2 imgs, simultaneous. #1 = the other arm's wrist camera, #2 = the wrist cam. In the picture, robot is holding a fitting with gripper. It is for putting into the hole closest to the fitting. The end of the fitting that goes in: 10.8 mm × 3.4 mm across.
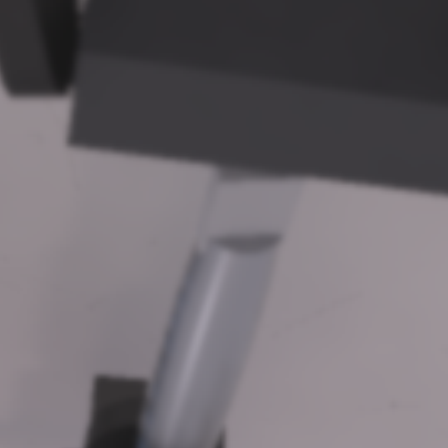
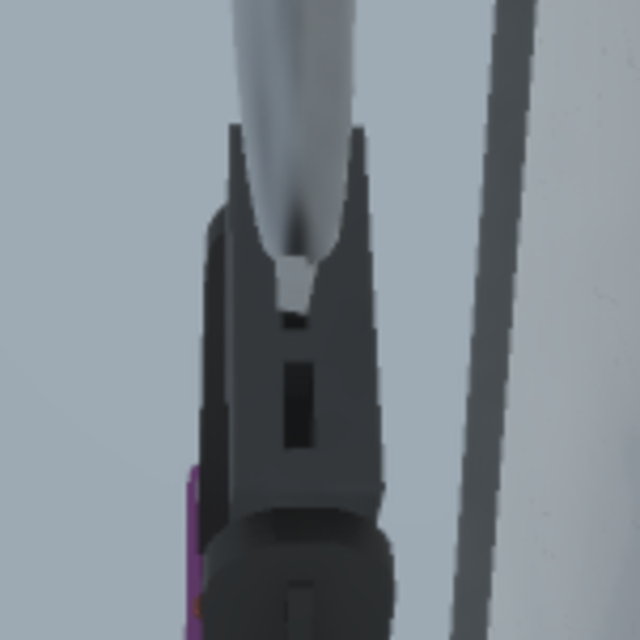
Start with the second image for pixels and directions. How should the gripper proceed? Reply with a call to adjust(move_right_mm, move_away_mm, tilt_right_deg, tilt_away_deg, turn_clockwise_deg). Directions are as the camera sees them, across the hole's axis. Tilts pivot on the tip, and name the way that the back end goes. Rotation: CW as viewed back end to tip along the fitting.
adjust(-0.3, 2.9, 4, 0, -12)

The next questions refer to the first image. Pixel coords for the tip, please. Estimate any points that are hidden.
(260, 170)

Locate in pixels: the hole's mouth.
(302, 122)

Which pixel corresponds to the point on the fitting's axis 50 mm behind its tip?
(193, 386)

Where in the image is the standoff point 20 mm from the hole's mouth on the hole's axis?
(267, 220)

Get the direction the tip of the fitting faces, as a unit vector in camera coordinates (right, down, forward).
[0.25, -0.61, -0.75]

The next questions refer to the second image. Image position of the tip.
(300, 273)

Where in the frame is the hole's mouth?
(296, 289)

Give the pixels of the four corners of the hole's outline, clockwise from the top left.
(281, 250), (309, 250), (312, 330), (282, 330)

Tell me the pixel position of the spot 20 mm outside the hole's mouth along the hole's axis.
(305, 207)

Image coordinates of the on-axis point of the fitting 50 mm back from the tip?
(293, 18)

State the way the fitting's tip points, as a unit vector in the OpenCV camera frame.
[-0.02, 0.57, 0.82]

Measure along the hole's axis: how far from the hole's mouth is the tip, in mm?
9.8 mm

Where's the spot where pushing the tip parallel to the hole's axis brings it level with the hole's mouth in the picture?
(296, 311)

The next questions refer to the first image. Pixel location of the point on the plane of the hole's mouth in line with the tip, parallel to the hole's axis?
(277, 119)
